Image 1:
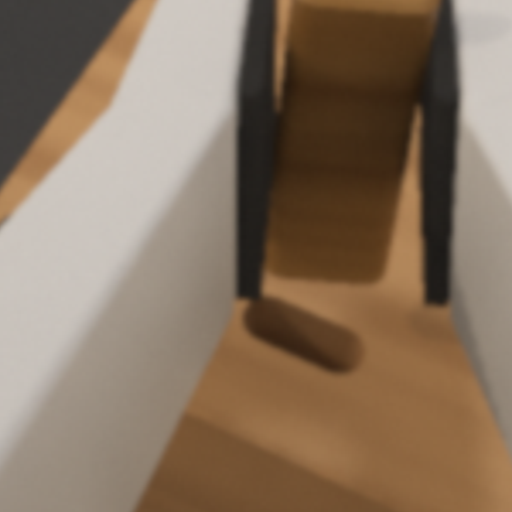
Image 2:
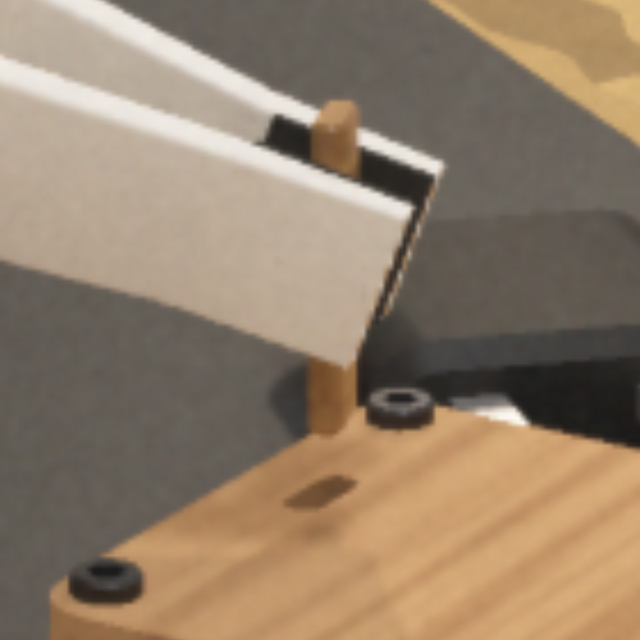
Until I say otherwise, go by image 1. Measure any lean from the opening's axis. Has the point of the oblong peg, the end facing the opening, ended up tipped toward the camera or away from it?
Away from it
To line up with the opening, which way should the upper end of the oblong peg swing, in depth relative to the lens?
Away from the lens
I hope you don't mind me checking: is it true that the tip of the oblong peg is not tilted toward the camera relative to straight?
Yes
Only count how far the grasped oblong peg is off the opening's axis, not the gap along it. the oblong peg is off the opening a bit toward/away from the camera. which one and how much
away, 1.0 mm
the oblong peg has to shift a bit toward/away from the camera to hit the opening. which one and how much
toward, 1.0 mm
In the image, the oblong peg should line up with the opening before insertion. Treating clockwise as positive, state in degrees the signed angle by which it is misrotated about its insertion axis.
-20.9°
